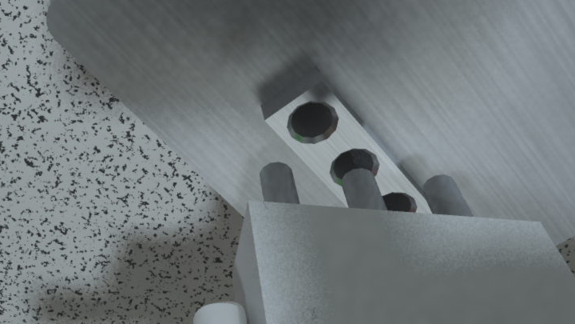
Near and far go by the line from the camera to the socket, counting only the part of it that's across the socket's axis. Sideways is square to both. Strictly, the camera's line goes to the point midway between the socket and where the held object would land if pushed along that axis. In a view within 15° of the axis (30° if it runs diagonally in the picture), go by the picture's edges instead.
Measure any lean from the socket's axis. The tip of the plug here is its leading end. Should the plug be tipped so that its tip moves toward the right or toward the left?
Its tip should move toward the left.
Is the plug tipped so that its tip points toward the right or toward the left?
Its tip points toward the right.
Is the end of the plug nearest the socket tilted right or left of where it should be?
right
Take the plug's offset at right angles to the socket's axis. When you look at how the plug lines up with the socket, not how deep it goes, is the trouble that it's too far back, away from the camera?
No
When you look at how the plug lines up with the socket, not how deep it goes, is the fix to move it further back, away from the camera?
Yes
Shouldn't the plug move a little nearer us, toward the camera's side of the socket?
No
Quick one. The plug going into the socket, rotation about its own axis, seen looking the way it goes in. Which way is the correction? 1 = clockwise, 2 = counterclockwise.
1
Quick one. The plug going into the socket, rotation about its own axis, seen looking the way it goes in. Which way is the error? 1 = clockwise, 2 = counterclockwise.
2
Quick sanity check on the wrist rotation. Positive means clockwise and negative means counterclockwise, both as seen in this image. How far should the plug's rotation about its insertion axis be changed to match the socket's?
43.5°
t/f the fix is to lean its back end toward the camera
true
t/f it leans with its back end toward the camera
false
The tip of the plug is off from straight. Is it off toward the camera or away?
toward
